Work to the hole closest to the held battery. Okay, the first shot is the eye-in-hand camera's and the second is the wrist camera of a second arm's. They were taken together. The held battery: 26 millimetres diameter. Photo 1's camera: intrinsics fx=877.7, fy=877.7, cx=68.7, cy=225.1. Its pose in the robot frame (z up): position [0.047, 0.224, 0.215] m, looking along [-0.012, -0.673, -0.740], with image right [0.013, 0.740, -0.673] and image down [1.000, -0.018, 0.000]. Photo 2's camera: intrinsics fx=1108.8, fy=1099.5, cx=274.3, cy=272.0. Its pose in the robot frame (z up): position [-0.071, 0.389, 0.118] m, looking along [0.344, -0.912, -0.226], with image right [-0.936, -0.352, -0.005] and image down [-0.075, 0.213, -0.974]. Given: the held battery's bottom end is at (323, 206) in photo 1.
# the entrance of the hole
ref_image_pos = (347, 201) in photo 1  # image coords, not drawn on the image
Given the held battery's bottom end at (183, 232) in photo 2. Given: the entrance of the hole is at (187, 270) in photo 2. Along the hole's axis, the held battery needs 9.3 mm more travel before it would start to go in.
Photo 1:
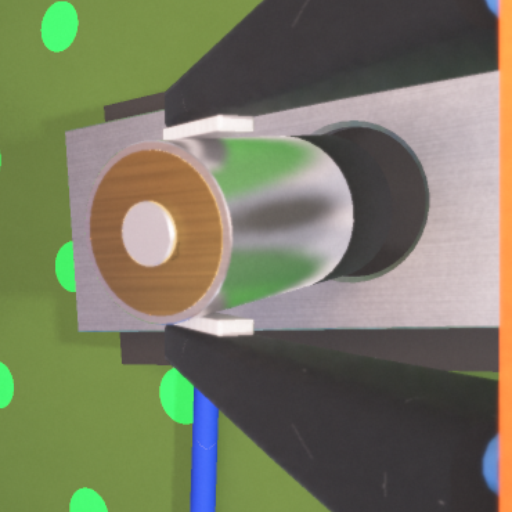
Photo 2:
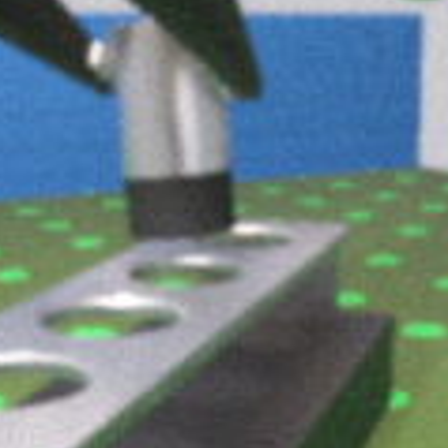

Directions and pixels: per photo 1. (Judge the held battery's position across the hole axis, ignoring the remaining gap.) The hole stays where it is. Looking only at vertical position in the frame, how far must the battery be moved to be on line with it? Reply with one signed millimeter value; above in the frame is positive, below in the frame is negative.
+1.1 mm
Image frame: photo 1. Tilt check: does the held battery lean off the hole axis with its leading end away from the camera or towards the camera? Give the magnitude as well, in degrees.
towards, 1°
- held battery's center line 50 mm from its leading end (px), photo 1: (151, 233)
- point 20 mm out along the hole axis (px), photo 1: (296, 199)
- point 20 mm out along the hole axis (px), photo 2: (185, 189)
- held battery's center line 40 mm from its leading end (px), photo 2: (167, 66)
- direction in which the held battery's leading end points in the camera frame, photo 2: [0.08, 0.98, 0.17]
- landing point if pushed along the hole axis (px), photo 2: (184, 270)
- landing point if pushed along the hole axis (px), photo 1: (345, 207)
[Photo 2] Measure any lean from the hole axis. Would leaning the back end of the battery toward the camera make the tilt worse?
No
